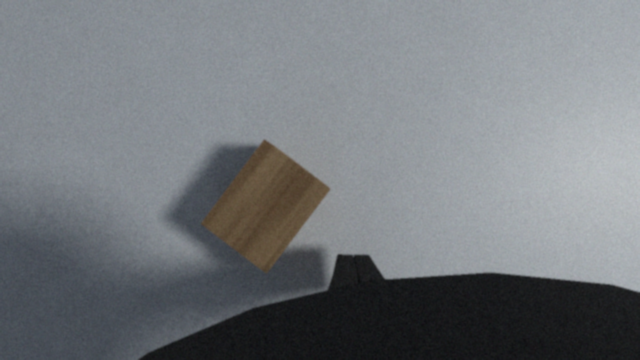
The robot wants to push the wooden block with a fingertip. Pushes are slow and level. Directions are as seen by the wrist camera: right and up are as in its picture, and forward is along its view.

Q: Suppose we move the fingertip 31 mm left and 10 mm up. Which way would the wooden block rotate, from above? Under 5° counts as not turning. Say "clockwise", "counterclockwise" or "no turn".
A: clockwise
